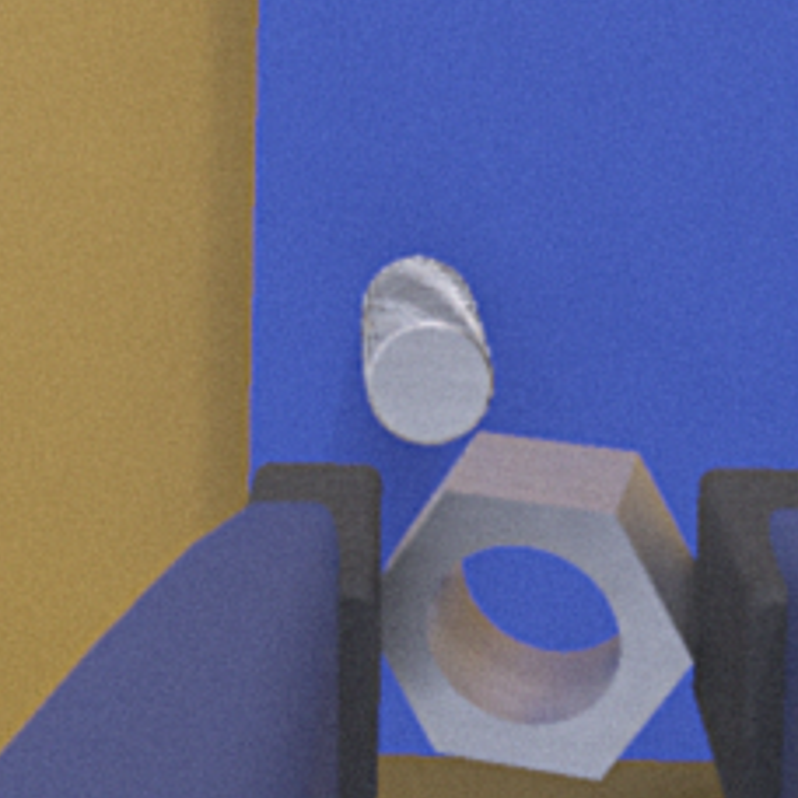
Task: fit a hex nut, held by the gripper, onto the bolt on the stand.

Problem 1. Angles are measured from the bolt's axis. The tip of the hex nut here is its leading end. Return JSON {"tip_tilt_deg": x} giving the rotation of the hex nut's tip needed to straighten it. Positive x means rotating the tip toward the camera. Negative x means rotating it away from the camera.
{"tip_tilt_deg": -3.2}

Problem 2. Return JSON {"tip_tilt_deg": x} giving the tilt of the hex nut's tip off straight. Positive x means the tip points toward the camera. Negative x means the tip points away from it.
{"tip_tilt_deg": 3.2}
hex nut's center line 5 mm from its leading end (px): [535, 606]
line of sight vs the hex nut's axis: 28.4°

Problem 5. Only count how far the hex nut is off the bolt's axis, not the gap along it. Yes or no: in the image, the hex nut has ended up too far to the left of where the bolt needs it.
No
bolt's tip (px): [430, 384]
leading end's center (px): [552, 567]
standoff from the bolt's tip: 40.1 mm

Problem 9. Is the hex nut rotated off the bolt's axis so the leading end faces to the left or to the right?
right

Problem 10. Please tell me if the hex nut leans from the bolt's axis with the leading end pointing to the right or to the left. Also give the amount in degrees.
right, 17.5°

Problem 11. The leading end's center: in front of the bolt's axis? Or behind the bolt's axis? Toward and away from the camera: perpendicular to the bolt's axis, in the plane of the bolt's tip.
behind

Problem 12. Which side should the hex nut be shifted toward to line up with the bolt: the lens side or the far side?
the lens side
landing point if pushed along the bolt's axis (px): [500, 386]
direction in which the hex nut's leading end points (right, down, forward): [0.28, -0.27, 0.92]
